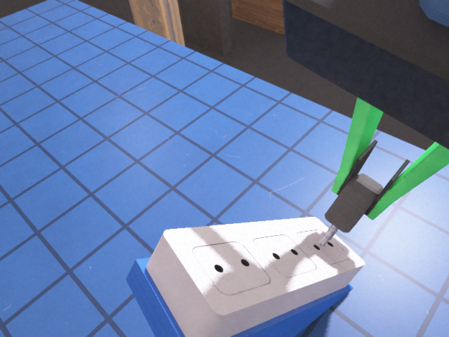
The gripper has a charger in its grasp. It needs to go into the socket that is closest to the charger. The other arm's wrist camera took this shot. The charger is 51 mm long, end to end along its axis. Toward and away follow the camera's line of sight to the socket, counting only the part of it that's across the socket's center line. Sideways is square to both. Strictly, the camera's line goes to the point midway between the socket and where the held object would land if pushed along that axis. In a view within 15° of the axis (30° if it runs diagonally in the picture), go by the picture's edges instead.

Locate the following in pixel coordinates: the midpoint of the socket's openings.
[323, 245]
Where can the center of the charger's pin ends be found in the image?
[324, 241]
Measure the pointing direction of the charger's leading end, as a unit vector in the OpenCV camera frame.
[-0.48, 0.82, 0.31]
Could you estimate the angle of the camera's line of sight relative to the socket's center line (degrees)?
67°
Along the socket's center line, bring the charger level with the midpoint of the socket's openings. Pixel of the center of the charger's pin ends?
[322, 243]
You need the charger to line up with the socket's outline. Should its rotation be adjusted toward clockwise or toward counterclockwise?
It should be adjusted toward clockwise.
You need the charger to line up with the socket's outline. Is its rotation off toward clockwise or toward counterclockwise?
It's off toward counterclockwise.
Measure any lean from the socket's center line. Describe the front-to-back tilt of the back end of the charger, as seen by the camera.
Leaning away from the camera
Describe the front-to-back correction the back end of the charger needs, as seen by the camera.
Leaning toward the camera
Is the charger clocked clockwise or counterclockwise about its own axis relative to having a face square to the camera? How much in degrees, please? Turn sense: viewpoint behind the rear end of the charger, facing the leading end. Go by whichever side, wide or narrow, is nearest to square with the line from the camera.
Clockwise, 3°
